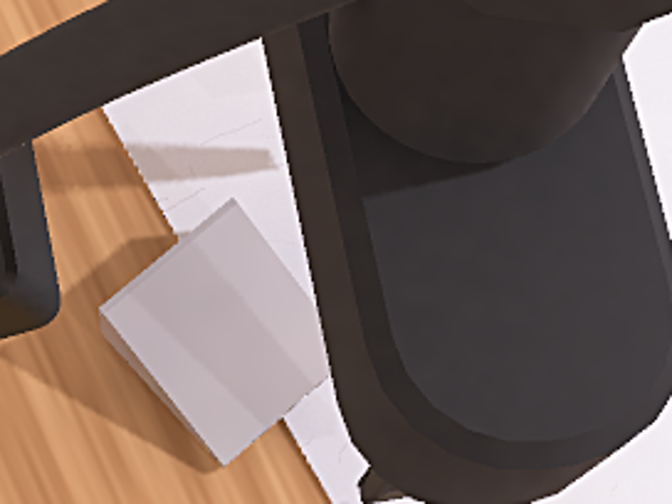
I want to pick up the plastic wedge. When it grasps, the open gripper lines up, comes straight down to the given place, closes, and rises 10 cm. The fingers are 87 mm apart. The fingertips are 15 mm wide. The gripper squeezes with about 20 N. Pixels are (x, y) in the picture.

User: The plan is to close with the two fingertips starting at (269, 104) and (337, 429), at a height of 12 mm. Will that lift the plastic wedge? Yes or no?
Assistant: No
